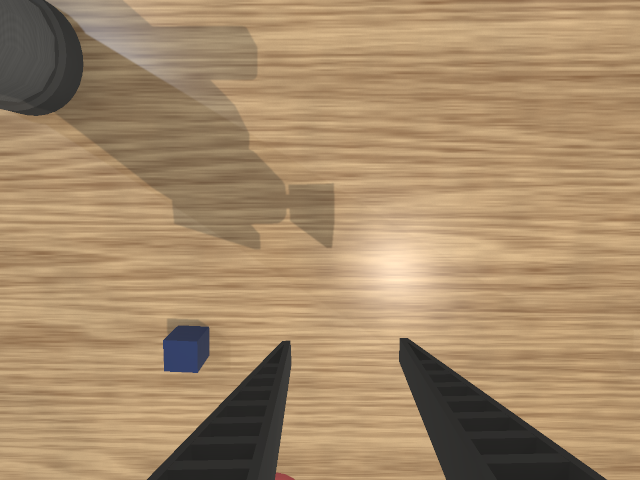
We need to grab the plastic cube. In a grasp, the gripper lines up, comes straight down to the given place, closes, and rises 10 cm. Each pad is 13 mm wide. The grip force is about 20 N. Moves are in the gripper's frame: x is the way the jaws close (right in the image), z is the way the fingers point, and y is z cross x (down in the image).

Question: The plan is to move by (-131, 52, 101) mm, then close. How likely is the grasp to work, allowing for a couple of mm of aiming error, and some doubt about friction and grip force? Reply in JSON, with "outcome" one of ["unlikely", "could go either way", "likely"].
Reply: {"outcome": "likely"}
